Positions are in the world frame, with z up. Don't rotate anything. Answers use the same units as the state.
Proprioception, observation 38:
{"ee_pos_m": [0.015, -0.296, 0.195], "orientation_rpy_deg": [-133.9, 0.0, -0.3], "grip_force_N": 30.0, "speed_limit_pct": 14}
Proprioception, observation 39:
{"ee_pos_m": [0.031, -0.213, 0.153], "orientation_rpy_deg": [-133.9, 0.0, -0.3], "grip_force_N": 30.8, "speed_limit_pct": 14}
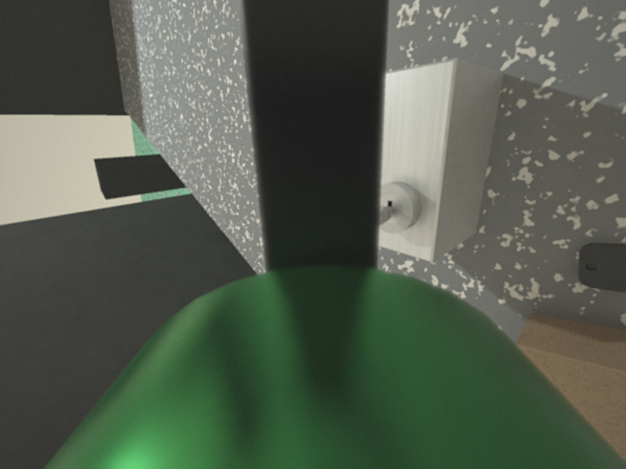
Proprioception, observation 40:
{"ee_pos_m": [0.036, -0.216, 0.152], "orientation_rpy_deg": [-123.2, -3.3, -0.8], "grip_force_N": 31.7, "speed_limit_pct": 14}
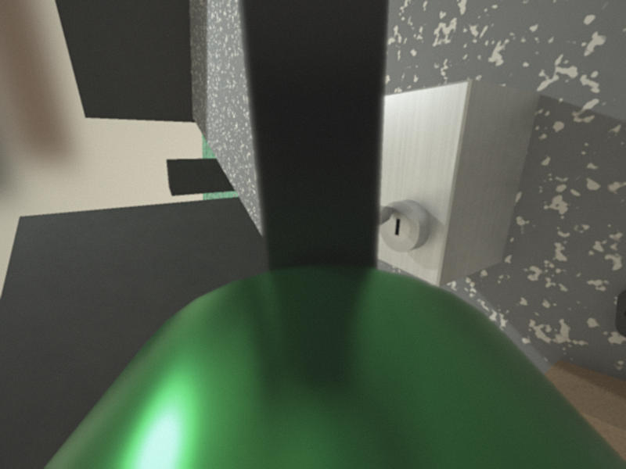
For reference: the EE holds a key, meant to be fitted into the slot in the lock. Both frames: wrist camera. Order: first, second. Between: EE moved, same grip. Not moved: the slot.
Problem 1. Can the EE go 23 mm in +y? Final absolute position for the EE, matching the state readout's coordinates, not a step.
[0.036, -0.193, 0.152]
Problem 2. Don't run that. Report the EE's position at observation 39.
[0.031, -0.213, 0.153]
